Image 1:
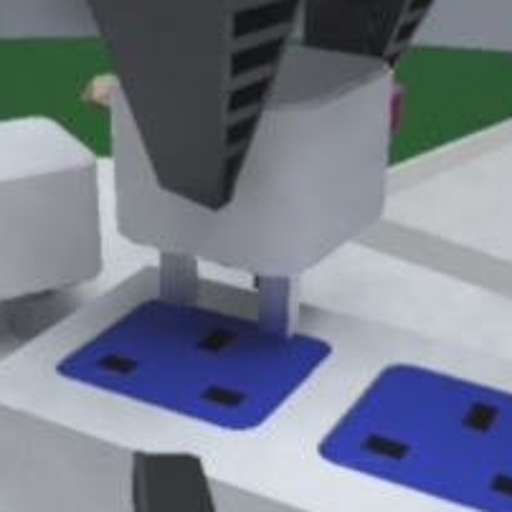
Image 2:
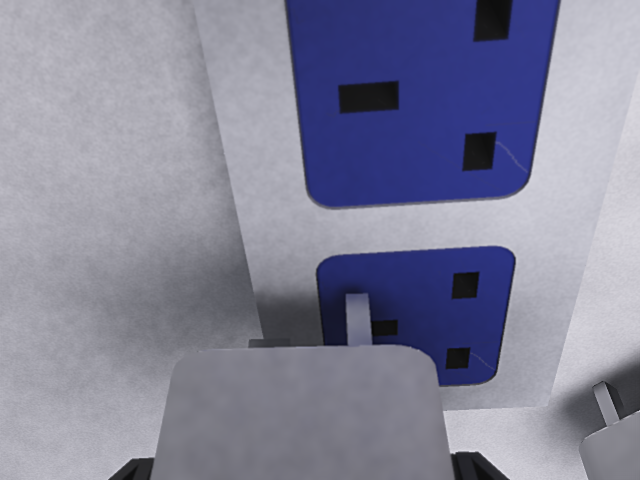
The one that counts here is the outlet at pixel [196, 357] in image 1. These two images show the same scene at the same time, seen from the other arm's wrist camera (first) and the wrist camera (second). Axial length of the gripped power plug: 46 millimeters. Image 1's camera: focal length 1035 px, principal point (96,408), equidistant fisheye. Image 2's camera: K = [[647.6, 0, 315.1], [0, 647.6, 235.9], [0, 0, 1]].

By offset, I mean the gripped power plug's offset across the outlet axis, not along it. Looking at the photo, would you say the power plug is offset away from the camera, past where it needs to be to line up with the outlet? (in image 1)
Yes
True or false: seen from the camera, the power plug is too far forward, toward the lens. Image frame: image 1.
False
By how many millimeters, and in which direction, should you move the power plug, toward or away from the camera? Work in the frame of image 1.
18.1 mm toward the camera
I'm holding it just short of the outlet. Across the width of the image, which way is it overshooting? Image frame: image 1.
To the right.
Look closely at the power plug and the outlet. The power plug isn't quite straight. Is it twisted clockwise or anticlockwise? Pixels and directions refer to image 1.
clockwise
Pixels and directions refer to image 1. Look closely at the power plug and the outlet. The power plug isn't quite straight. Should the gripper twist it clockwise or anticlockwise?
anticlockwise
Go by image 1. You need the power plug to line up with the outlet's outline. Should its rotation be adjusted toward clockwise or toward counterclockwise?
It should be adjusted toward counterclockwise.
